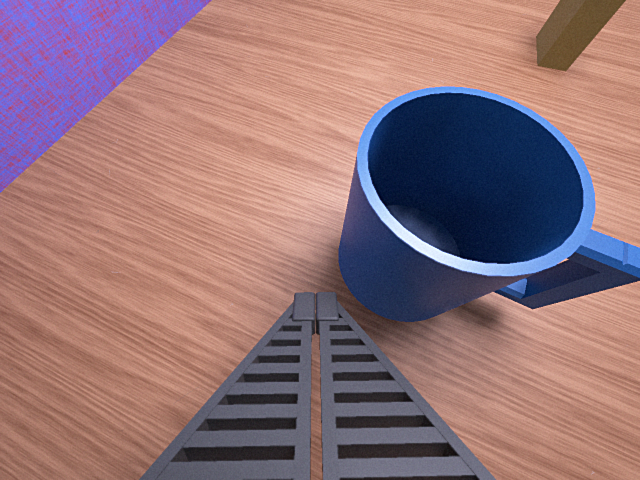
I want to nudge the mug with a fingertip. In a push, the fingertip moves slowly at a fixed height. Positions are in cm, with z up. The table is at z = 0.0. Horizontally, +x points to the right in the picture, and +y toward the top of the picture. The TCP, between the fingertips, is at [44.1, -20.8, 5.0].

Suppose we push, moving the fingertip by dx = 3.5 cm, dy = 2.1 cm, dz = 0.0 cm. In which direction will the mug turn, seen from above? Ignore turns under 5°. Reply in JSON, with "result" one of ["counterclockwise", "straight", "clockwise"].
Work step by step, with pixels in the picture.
The push goes from [315, 299] to [397, 251].
In the picture, it goes mostly right.
The center of mass is at [433, 235]. Projected to the push's height, it's at [444, 222].
The push's line passes through the center of mass.
Pushing right, through the center of mass, slides it with almost no turn.
Answer: {"result": "straight"}

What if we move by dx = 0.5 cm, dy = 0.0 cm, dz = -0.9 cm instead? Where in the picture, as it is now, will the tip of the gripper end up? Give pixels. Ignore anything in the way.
[327, 304]

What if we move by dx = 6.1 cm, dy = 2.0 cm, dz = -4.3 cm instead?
[424, 281]
